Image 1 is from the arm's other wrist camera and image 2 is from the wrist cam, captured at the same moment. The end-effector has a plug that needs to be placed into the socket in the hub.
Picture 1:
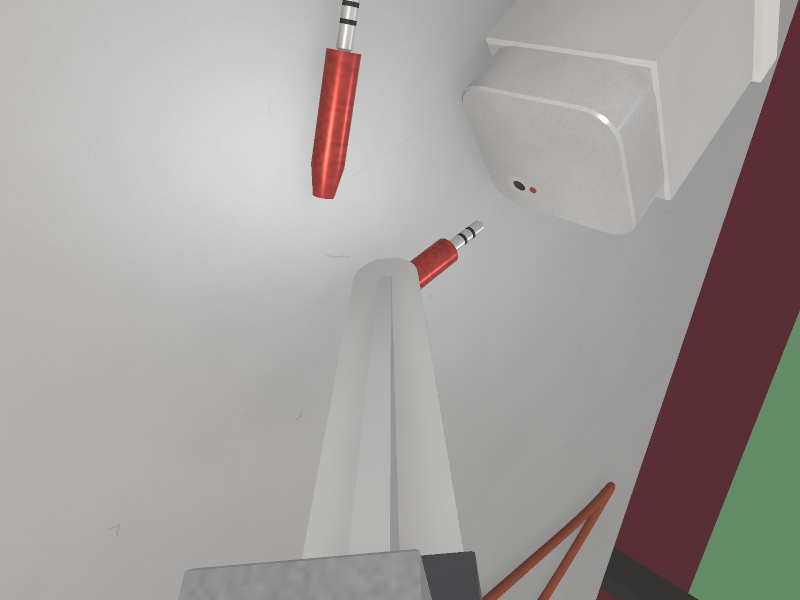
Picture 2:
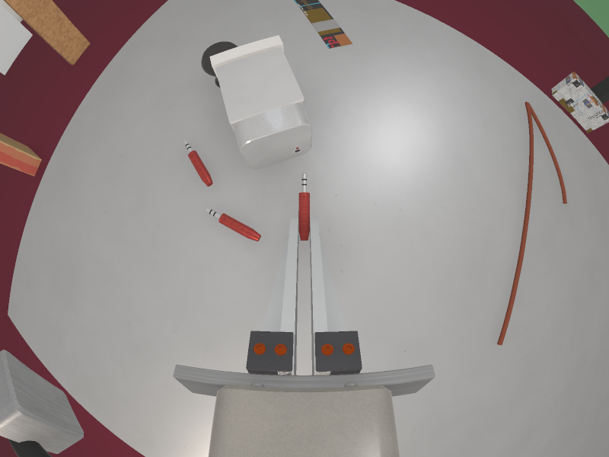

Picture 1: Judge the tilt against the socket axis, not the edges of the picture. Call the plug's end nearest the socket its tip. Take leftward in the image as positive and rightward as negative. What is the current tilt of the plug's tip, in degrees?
-11.6°

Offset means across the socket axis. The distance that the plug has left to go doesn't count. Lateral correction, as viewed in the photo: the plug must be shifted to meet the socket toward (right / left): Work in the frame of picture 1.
Right

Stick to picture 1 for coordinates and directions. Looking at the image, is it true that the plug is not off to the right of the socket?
Yes

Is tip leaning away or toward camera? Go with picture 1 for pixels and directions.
away

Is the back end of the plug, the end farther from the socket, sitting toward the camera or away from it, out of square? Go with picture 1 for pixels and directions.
Toward the camera

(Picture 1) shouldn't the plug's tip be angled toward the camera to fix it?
yes
